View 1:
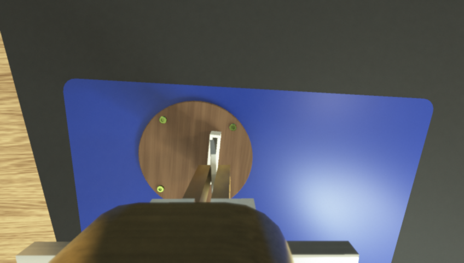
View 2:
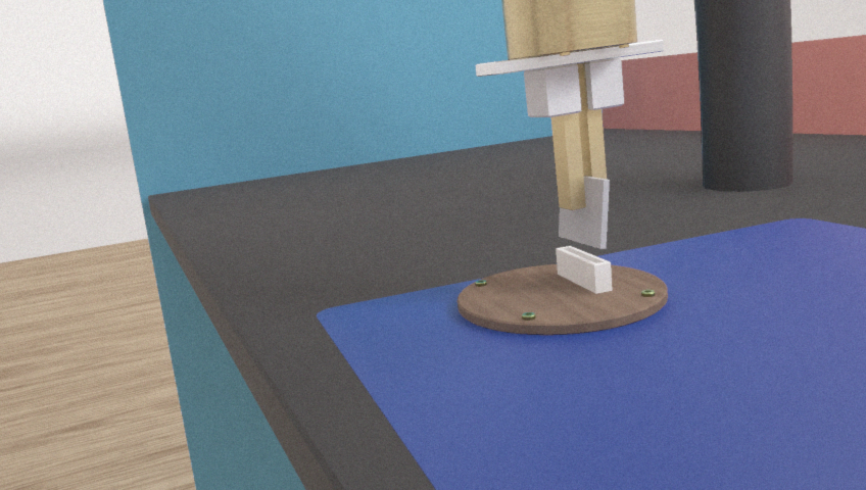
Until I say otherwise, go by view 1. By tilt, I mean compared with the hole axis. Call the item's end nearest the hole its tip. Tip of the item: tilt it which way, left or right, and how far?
6° to the right
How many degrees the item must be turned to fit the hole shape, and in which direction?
7° clockwise
